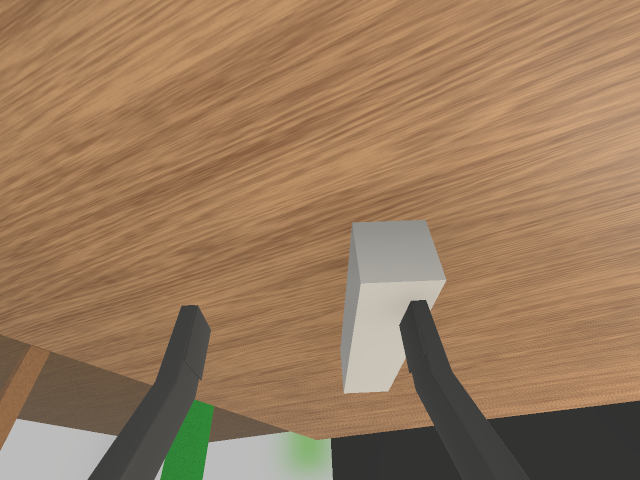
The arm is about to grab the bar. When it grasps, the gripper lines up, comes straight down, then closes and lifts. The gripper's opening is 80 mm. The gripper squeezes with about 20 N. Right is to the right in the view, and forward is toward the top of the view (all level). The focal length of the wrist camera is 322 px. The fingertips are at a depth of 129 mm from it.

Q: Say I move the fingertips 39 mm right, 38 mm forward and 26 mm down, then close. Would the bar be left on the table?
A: Yes

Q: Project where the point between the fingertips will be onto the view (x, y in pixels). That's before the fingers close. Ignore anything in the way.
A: (409, 197)
